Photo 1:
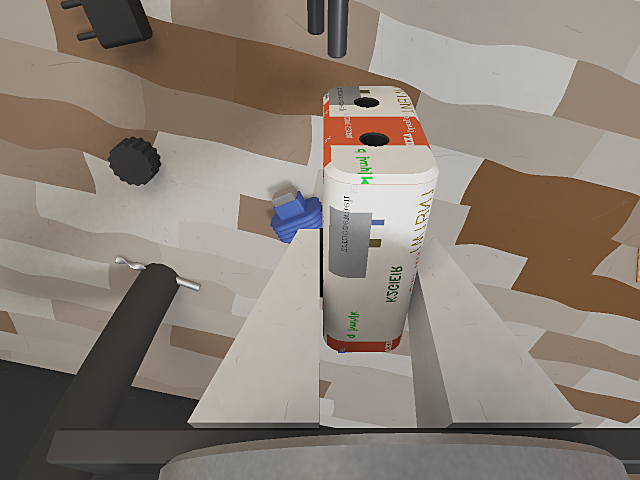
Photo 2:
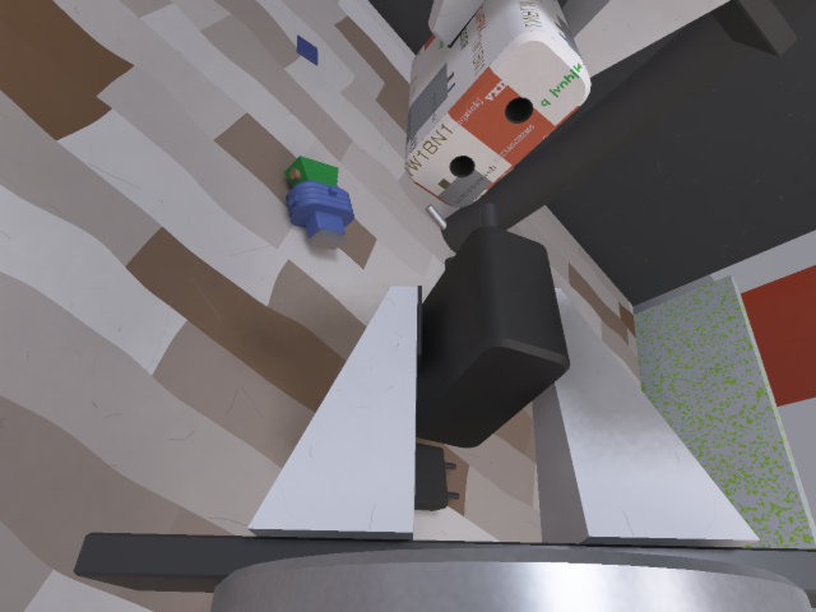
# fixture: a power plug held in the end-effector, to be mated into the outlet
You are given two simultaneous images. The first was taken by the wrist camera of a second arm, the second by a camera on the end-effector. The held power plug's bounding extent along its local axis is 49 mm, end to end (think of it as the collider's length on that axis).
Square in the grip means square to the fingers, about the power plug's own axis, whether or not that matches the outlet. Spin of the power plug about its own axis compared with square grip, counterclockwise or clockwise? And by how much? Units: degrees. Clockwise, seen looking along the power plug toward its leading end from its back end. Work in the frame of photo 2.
clockwise, 23 degrees
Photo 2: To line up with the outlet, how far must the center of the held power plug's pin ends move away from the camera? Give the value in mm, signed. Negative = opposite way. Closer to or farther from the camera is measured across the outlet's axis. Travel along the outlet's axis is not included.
-20
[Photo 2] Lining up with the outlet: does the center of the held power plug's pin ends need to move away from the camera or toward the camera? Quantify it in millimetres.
toward, 20 mm
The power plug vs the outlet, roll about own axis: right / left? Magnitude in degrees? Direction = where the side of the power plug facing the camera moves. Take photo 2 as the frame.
left, 15 degrees
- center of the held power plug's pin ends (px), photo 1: x=325, y=43
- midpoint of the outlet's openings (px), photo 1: x=370, y=119
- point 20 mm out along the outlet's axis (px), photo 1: x=378, y=22
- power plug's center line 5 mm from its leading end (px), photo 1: x=325, y=21
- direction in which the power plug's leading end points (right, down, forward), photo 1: [0.00, 0.75, 0.66]
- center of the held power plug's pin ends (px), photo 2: x=469, y=236
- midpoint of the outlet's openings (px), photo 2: x=489, y=140
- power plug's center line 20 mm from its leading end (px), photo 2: x=473, y=294
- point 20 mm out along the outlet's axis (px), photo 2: x=495, y=191
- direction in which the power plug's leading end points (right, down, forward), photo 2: [0.03, -0.75, 0.66]
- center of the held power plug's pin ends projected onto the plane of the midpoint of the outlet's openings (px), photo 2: x=467, y=209
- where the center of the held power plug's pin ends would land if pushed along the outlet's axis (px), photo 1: x=325, y=88
